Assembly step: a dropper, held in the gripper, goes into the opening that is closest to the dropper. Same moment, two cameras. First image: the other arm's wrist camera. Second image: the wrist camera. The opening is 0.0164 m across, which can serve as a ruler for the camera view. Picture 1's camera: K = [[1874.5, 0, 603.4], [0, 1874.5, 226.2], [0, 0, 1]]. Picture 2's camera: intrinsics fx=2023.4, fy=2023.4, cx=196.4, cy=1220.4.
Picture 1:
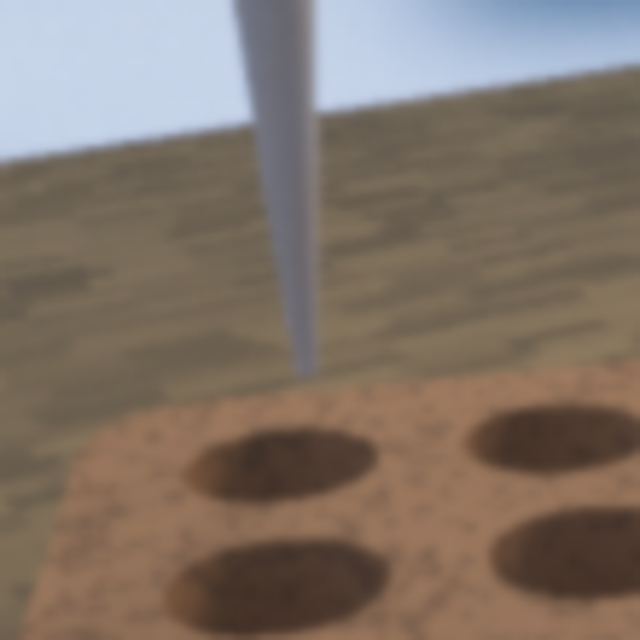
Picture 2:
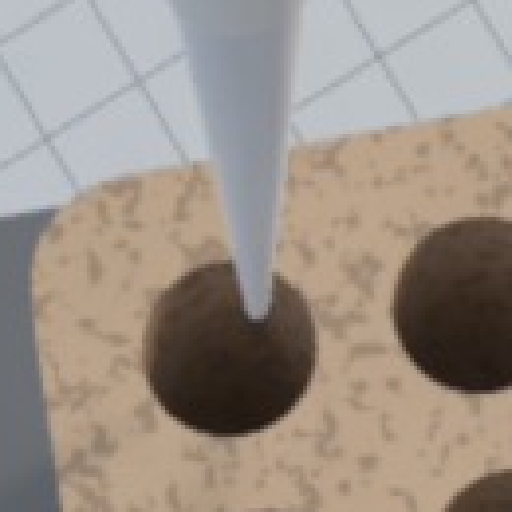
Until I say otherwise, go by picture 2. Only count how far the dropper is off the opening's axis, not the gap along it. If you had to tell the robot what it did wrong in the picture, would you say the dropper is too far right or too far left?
I'd say it's too far right.
